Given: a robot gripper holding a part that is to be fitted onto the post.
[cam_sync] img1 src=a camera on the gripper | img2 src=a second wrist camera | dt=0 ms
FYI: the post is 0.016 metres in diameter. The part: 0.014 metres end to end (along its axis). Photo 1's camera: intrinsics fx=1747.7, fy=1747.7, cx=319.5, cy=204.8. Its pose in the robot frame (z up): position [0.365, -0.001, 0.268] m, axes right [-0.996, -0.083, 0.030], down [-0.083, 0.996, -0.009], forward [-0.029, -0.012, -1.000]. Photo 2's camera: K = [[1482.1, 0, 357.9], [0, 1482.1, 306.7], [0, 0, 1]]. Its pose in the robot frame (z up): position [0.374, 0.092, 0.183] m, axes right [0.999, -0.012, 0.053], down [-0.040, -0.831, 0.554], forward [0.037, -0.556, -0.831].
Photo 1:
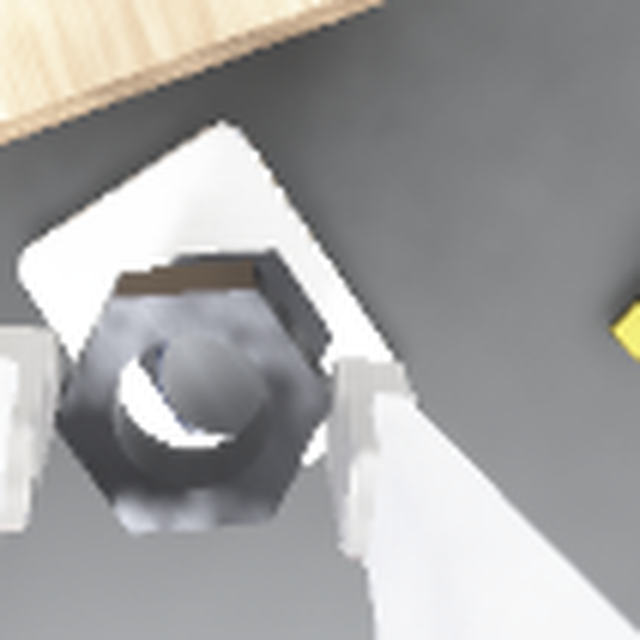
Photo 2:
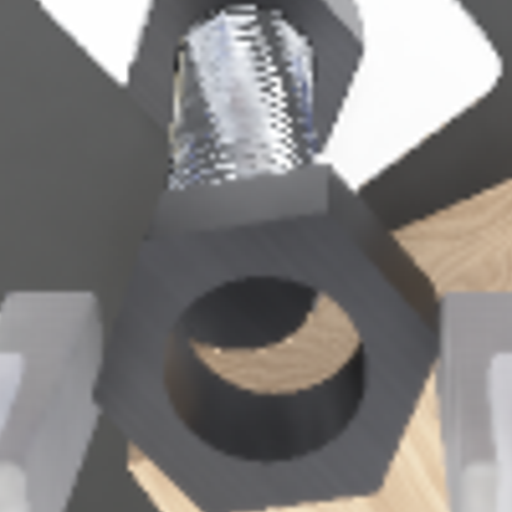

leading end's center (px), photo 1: (194, 375)
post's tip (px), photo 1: (223, 372)
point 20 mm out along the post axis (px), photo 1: (218, 389)
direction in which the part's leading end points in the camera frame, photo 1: [-0.06, -0.20, 0.98]
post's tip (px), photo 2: (239, 288)
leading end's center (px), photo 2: (273, 309)
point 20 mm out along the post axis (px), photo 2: (236, 421)
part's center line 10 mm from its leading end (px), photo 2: (267, 354)
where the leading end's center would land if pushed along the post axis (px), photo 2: (273, 284)
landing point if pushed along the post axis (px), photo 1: (195, 372)
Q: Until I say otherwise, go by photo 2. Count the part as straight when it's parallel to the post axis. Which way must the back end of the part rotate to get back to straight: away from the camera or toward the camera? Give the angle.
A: Away from the camera, 11.4°
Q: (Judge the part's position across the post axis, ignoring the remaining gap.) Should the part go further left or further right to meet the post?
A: left
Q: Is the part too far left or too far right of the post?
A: right
